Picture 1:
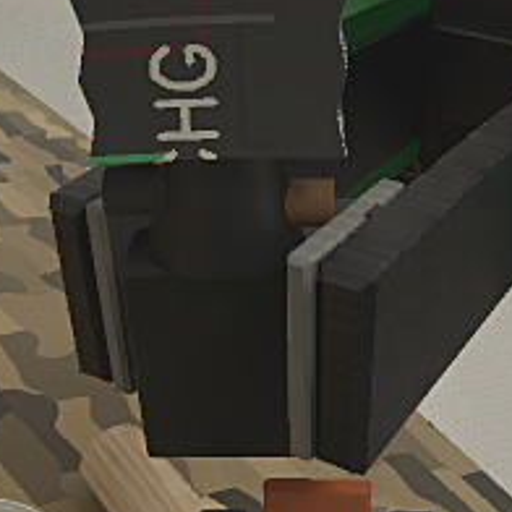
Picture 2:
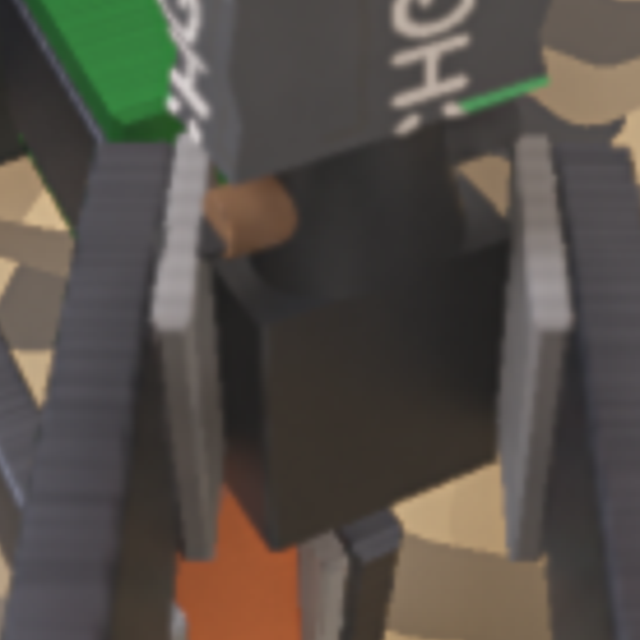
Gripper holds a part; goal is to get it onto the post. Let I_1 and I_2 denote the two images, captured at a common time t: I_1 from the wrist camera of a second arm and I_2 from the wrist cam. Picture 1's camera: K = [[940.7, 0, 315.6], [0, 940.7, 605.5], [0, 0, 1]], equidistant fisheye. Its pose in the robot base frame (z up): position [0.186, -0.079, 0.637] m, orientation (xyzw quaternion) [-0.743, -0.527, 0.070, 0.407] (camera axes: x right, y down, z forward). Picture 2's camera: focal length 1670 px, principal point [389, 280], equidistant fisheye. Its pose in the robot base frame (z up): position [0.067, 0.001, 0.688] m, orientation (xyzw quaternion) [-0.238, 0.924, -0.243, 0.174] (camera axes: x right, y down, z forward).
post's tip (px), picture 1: [317, 485]
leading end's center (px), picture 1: [238, 430]
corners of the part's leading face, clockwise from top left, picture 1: [158, 403], [326, 403], [326, 460], [146, 459]
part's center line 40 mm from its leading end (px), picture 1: [217, 63]
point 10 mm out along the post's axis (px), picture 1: [318, 411]
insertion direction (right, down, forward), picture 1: [-0.01, 0.63, 0.78]
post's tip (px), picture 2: [223, 486]
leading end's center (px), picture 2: [357, 468]
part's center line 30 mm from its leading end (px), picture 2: [359, 135]
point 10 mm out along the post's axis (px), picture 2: [215, 392]
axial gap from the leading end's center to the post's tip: 2.9 mm
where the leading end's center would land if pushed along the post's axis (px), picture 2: [357, 494]
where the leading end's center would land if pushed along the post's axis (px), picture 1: [240, 450]
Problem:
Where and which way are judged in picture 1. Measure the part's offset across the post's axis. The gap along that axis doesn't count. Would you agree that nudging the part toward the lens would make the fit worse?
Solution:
No
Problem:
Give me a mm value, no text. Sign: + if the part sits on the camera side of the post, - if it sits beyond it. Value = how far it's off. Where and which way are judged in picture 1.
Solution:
-5.8
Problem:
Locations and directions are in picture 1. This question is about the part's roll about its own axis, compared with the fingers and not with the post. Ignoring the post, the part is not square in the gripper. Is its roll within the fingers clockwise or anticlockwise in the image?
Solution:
Anticlockwise
